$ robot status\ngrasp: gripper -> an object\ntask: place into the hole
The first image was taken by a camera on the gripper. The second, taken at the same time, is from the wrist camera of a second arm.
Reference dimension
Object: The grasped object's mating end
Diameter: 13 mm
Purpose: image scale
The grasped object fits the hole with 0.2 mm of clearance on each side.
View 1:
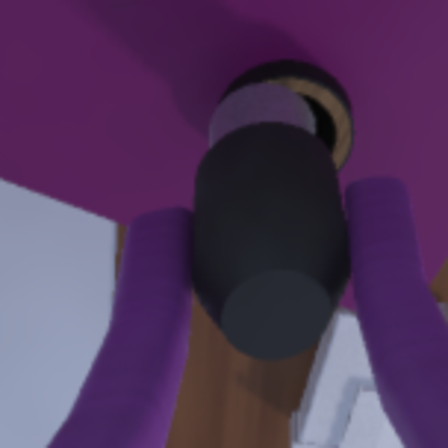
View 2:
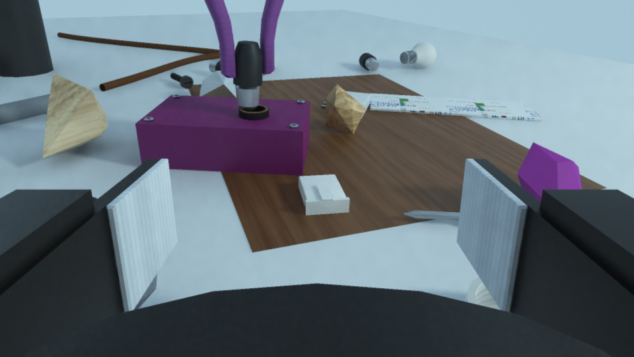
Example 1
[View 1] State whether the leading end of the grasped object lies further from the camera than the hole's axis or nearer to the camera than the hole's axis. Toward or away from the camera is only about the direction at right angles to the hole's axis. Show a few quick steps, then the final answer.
View 1: leading end at [261, 121], hole at [284, 137]
View 2: leading end at [247, 107], hole at [253, 108]
Let g be the gap along the axis, d the offset away from view 1's camera, and s the offset to the right in view 1
s ≈ -2.9 mm
In view 1 it looks -2.1 mm out along the axis: 0.52 g + 0.85 d + 0.02 s = -2.1
In view 2 it looks 0.9 mm out along the axis: 0.95 g - 0.29 d + 0.09 s = 0.9
Solving: g = 0.4 mm, d = -2.7 mm
So: nearer
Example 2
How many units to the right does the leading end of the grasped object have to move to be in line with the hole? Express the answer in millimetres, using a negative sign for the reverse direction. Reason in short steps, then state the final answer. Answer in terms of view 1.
Leading end at [261, 121], hole at [284, 137]
Gap along the axis ≈ 0.4 mm
Pushed straight in, it lands at [261, 119]
Its miss has a component of 23.3 px to the left
Scale that way ≈ 7.91 px/mm
Offset = 23.3 / 7.91 = 2.9 mm
So: 2.9
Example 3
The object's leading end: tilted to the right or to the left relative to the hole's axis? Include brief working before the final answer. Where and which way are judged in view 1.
Leading end at [261, 121]
30 mm back along its center line: [273, 272]
If it were straight, that would be at [259, 273]
The difference has a component of 13.8 px to the right
At about 9.79 px/mm, that's 13.8 / 9.79 = 1.4 mm
Its rear end leans asin(1.4 / 30) = 3° that way, so its leading end points to the left
So: left
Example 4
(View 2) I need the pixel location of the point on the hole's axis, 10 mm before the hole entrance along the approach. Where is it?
[253, 91]
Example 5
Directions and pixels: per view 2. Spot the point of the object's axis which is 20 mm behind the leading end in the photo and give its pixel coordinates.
[247, 72]
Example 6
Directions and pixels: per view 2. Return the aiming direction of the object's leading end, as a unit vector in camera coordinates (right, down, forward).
[-0.07, 0.90, 0.42]
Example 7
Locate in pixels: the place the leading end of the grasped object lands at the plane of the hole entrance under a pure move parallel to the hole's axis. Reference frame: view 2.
[247, 107]
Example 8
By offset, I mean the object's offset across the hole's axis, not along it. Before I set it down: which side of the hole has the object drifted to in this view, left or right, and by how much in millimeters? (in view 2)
Left, 3.6 millimeters
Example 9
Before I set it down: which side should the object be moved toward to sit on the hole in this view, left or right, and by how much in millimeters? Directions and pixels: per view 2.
Right, 3.6 millimeters
